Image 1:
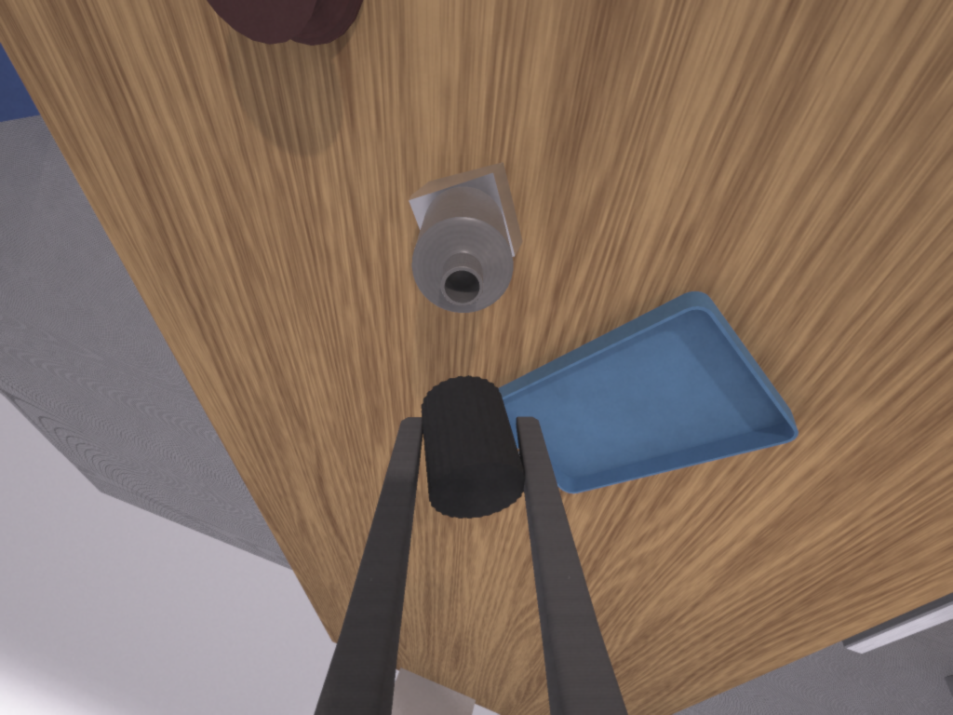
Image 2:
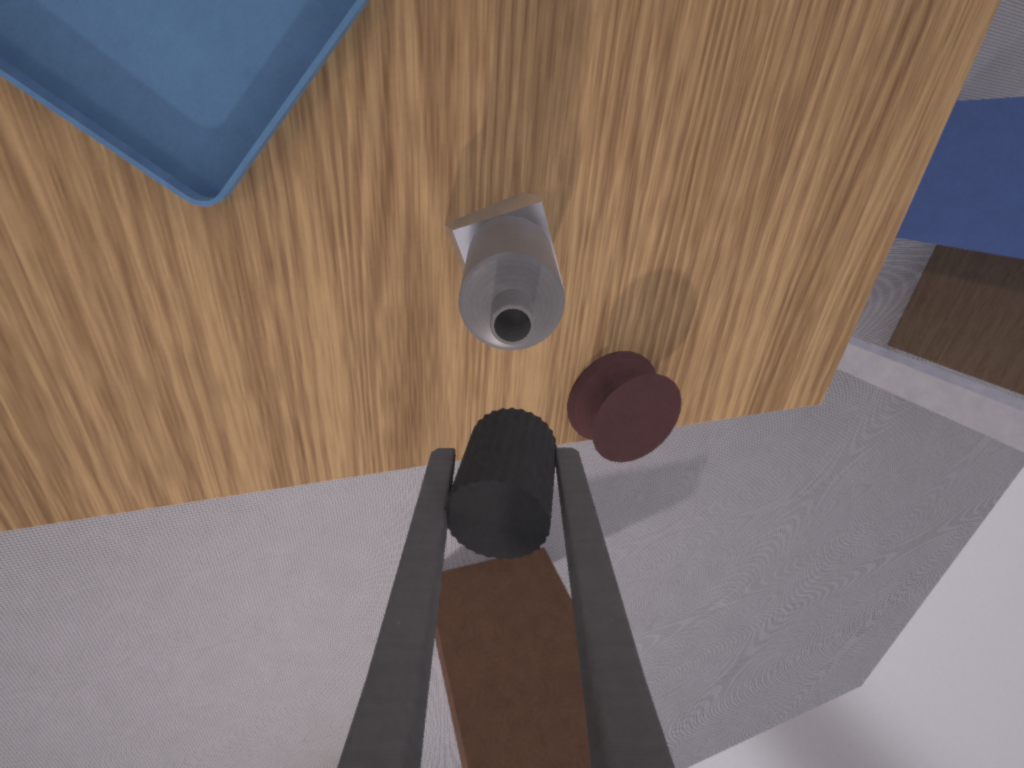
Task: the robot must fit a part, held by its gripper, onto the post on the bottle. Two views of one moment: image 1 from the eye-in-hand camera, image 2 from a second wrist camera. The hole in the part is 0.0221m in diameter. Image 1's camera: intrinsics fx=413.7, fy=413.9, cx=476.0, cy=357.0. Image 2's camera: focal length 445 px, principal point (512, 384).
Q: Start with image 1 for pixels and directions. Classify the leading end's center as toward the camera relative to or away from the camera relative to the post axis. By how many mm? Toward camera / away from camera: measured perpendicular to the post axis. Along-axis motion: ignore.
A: Away, 2.6 mm

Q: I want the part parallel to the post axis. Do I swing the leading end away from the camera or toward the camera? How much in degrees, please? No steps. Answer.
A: Away, 5°

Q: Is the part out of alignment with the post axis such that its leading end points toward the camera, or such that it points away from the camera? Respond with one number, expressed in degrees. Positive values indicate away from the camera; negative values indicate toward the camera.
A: -5

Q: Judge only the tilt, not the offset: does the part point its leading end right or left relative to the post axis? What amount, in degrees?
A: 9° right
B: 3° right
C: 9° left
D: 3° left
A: C

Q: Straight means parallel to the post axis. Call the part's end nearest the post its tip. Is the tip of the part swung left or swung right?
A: It's swung left.

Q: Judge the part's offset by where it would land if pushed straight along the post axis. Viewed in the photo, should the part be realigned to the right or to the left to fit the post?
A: Left

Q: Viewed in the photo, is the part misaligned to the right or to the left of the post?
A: Right
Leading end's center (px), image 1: (462, 405)
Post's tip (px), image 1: (462, 287)
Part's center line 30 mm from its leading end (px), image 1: (477, 486)
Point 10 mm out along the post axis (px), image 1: (461, 296)
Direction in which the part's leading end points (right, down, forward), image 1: [-0.16, -0.64, 0.75]
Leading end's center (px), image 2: (513, 444)
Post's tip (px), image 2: (512, 325)
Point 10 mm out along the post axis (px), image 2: (512, 335)
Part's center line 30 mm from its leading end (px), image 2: (497, 516)
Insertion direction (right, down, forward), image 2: [-0.02, -0.57, 0.82]
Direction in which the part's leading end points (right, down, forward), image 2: [0.13, -0.48, 0.87]
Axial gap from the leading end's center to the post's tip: 84.7 mm
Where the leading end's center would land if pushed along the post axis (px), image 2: (510, 320)
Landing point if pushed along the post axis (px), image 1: (464, 292)

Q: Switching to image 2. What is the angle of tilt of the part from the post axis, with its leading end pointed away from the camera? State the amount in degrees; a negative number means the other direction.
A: 6
